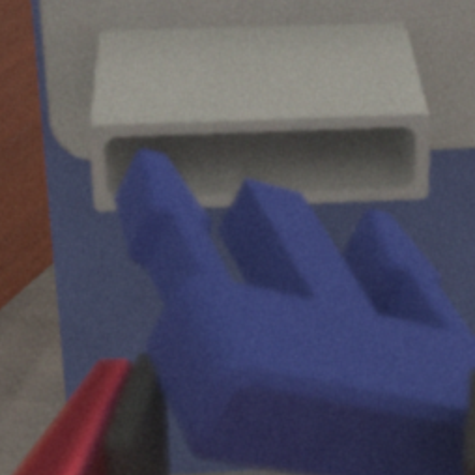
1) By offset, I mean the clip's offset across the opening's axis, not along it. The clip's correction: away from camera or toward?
Away from the camera.
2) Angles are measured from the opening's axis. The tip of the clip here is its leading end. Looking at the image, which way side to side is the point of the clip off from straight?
Left
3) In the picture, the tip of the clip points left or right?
left
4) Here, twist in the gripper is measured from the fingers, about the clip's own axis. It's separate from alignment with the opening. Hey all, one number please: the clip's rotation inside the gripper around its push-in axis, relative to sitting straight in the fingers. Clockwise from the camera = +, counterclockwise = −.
29°
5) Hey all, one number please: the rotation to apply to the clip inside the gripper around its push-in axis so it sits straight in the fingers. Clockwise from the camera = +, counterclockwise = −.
-29°
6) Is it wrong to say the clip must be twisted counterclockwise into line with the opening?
No
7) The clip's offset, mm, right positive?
-0.7 mm
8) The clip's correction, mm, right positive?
0.7 mm
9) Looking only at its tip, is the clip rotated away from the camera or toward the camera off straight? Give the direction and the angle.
Toward the camera, 6°
